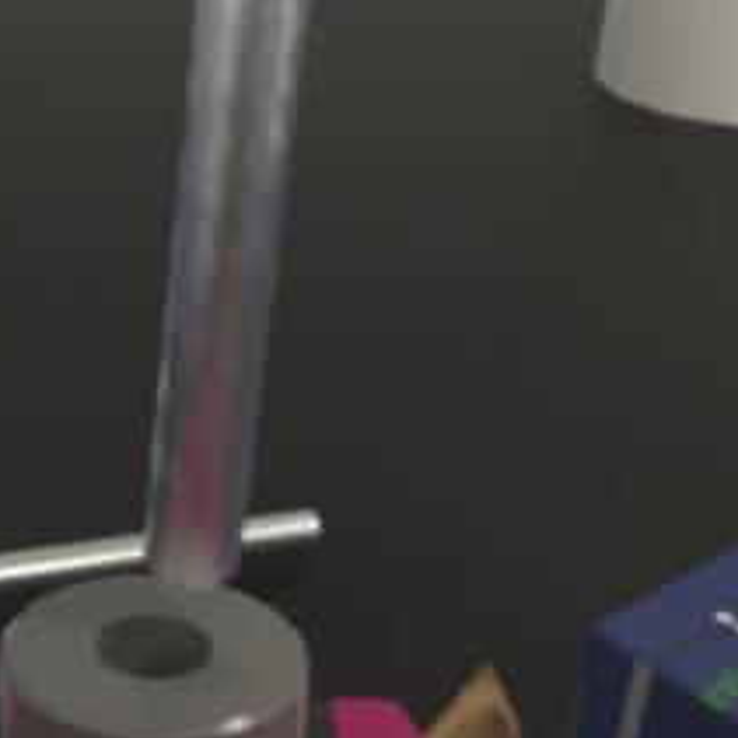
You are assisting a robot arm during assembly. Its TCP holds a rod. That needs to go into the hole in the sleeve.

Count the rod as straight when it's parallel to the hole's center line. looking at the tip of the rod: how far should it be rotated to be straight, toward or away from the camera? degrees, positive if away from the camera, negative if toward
-4°
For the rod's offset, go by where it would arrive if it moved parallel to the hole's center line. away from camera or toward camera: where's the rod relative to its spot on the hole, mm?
away from camera, 3.7 mm
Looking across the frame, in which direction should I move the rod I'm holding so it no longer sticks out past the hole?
To the left.
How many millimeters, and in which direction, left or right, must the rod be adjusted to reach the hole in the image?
2.0 mm, left
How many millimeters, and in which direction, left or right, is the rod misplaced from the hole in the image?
2.0 mm, right
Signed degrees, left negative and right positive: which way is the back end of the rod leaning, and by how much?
+3°
